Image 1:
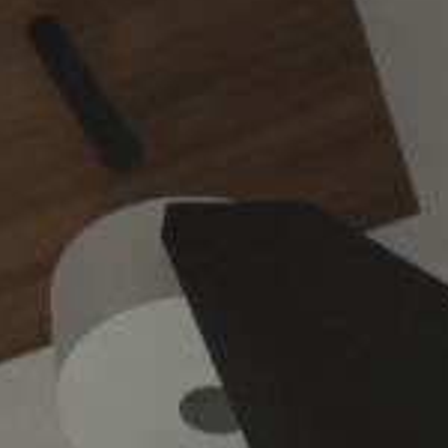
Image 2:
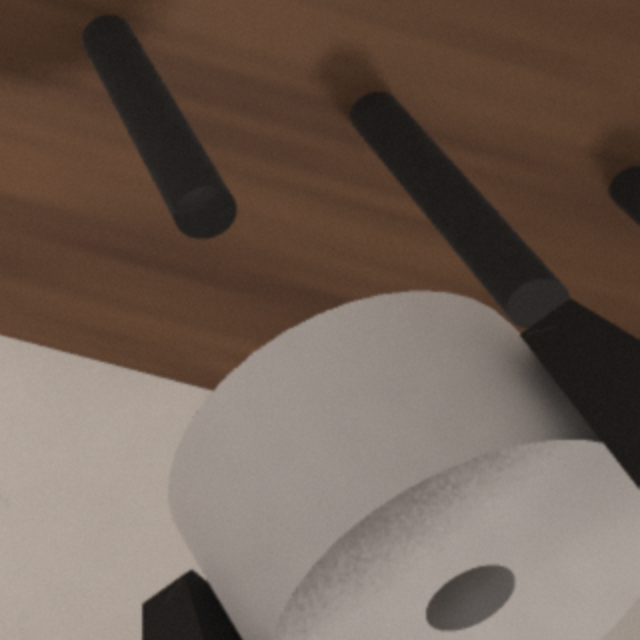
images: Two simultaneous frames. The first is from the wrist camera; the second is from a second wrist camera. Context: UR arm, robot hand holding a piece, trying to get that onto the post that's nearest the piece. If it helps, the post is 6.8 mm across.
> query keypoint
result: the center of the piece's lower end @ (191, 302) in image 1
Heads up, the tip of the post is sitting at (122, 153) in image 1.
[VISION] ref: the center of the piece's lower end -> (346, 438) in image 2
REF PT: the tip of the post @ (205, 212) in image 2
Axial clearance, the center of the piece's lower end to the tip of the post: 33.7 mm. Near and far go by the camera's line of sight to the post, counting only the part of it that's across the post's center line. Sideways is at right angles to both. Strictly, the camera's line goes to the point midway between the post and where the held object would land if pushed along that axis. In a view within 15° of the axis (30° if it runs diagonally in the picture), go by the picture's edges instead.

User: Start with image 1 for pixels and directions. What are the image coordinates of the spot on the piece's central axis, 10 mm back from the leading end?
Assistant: (205, 364)

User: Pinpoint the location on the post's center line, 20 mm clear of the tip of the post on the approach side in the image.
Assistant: (172, 233)

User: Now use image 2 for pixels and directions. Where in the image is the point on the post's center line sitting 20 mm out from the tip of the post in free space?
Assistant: (269, 326)

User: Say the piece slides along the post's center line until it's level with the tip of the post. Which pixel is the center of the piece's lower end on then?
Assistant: (224, 226)

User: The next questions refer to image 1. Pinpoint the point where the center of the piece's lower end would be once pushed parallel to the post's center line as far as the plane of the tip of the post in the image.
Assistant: (103, 155)

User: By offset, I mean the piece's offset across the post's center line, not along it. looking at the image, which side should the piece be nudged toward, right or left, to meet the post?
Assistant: right

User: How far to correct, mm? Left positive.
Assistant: -3 mm
